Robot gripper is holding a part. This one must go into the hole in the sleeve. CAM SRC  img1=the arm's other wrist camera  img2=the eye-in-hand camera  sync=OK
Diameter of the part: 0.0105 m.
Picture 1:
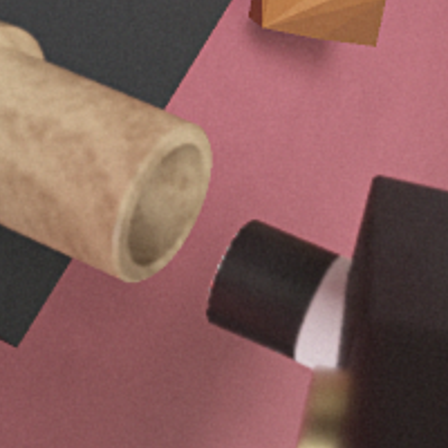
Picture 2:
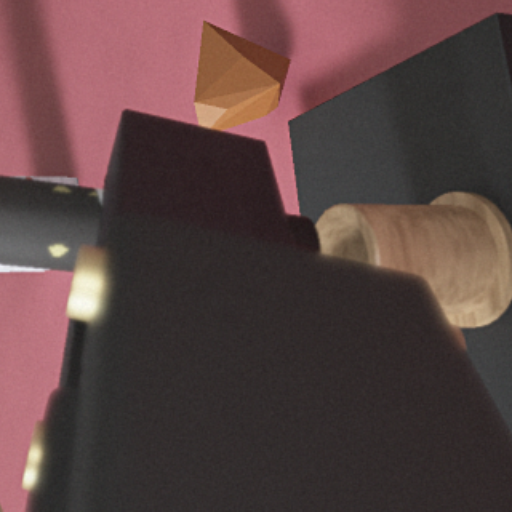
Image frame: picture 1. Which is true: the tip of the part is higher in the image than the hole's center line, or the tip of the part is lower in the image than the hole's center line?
lower

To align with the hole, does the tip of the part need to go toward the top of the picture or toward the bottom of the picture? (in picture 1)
up

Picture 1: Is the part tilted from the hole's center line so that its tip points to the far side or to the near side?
near side

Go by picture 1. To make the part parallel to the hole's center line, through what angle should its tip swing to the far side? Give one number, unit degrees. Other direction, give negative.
7.3
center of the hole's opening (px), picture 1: (167, 204)
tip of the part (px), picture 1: (230, 269)
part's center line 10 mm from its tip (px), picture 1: (328, 311)
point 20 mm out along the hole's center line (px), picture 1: (353, 286)
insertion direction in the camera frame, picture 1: [-0.89, -0.37, 0.26]
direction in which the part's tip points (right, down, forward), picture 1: [-0.92, -0.38, 0.13]
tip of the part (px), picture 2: (301, 254)
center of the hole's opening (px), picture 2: (340, 261)
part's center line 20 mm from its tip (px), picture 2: (165, 239)
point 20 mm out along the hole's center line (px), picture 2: (217, 264)
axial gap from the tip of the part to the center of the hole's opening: 9 mm
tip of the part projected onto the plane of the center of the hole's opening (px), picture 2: (353, 253)
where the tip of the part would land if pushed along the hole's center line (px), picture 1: (152, 234)

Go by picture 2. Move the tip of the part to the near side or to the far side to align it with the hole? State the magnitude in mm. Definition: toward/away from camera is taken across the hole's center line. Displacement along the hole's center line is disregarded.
3 mm to the far side

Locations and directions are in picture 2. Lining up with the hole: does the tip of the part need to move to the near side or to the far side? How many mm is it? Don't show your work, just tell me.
3 mm to the far side
